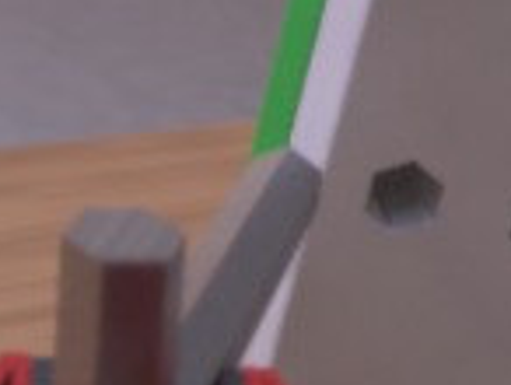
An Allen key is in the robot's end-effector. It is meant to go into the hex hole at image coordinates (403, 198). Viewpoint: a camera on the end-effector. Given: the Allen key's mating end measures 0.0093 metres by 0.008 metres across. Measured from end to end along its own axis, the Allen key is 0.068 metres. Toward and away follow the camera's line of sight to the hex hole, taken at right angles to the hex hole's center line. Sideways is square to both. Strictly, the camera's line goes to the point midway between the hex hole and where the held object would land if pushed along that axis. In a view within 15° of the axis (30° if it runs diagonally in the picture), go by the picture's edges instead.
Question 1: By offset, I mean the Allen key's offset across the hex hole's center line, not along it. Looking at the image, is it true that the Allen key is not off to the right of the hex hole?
Yes

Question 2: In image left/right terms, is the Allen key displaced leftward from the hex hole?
Yes

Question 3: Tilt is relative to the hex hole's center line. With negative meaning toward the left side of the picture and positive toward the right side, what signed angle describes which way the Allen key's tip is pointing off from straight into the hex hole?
+19°

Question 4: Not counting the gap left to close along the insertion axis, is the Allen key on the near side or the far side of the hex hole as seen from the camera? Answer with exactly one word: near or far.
near

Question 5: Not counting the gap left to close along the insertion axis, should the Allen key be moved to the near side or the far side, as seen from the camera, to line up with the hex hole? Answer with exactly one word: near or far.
far

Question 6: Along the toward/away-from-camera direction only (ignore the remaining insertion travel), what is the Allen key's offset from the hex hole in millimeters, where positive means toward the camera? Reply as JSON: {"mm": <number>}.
{"mm": 10.0}

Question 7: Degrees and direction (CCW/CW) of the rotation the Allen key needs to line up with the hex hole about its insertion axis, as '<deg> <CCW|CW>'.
8 CW
